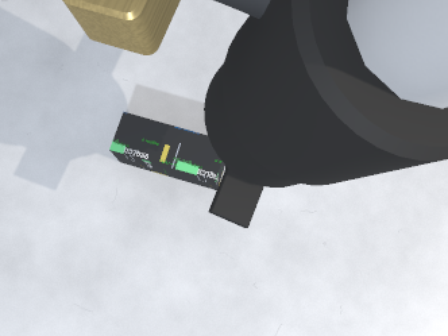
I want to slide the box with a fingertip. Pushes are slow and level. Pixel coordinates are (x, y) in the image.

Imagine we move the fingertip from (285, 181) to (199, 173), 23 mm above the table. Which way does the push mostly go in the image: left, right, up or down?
left

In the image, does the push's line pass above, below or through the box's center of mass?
Below it

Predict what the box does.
It slides, and turns clockwise by about 10° (seen from above).
